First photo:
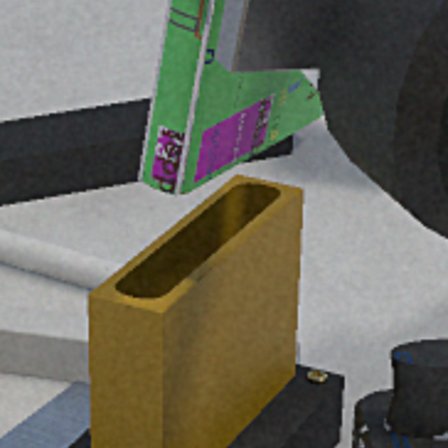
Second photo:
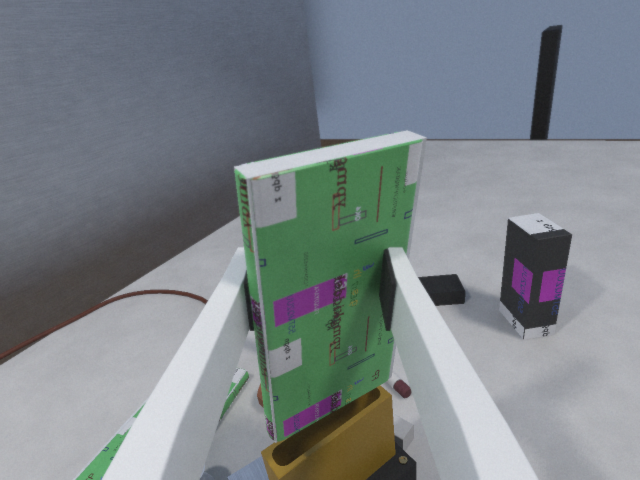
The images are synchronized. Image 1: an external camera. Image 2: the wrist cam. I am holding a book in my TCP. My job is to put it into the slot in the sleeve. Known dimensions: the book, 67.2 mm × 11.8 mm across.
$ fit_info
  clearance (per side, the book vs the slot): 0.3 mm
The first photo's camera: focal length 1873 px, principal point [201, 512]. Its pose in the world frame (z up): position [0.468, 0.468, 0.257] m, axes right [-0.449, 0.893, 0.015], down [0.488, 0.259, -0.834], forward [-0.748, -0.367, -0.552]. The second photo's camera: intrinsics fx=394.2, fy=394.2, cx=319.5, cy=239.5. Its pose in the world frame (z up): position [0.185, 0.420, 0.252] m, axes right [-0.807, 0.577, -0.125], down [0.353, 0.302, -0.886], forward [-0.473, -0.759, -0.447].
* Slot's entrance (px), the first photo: [201, 237]
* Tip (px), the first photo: [235, 145]
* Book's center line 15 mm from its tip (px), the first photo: [248, 81]
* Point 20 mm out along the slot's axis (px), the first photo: [203, 155]
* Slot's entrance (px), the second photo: [329, 421]
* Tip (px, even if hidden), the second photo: [331, 400]
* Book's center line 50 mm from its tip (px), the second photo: [333, 324]
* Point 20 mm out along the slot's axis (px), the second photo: [325, 394]
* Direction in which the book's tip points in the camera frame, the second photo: [0.00, 0.85, 0.53]
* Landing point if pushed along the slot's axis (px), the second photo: [336, 434]
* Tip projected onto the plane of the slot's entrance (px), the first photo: [232, 248]
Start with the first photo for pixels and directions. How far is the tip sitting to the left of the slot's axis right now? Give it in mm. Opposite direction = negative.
-7
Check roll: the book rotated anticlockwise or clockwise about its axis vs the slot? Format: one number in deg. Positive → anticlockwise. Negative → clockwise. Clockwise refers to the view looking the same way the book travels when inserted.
-4
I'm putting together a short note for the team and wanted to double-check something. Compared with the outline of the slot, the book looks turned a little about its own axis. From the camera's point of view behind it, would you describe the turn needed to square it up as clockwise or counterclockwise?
Counterclockwise
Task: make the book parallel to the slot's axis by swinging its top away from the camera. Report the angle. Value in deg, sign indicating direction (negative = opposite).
+1
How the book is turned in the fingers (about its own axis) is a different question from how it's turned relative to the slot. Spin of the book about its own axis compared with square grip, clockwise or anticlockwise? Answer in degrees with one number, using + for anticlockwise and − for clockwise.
+32
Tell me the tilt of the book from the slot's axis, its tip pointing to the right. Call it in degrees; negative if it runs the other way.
-9
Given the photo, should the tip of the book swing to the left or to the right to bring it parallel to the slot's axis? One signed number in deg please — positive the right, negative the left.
+9
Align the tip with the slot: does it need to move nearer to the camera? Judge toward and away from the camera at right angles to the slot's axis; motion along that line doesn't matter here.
No
